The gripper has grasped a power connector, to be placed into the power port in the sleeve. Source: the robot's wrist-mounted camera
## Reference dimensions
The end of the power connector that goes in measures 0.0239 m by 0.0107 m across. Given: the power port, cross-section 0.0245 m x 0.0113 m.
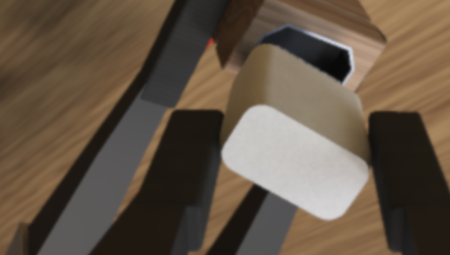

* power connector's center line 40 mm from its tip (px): (296, 158)
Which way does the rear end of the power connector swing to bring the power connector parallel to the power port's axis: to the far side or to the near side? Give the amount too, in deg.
far side, 21°
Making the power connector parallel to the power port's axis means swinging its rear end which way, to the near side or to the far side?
far side
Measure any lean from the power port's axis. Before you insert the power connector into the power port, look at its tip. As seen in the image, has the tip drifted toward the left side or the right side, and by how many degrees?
The right side, 7 degrees
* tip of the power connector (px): (296, 82)
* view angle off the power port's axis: 37°
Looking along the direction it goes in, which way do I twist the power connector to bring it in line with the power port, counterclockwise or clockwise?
Twist it 3° counterclockwise.
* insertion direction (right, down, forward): [-0.27, -0.59, 0.76]
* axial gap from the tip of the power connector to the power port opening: 6 mm
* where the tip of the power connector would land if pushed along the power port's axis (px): (290, 68)
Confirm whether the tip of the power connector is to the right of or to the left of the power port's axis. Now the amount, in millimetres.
left, 4 mm
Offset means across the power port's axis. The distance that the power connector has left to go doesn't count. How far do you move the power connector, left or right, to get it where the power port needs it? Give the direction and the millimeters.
4 mm right
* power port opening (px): (306, 57)
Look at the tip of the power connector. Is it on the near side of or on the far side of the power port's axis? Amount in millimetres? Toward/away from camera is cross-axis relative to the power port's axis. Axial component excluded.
far side, 1 mm
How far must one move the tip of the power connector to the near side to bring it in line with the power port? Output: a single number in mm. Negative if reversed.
1
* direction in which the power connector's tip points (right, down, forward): [-0.02, -0.36, 0.93]
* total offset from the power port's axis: 4 mm
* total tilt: 22°
